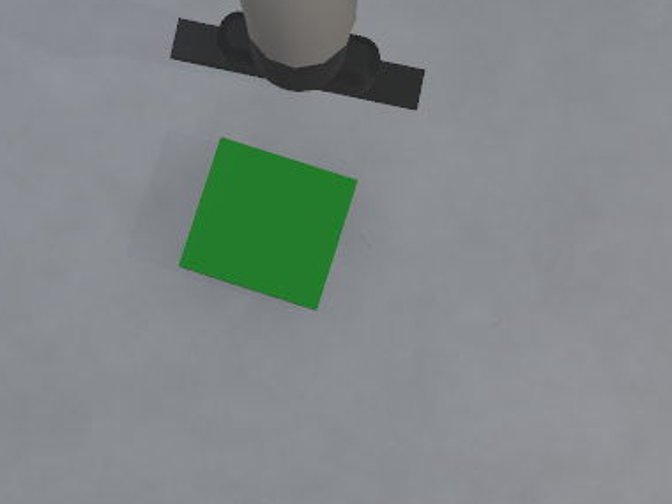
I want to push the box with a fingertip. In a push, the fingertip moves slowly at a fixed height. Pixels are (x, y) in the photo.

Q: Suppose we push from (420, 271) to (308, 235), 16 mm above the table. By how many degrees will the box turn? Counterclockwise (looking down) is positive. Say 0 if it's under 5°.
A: 0
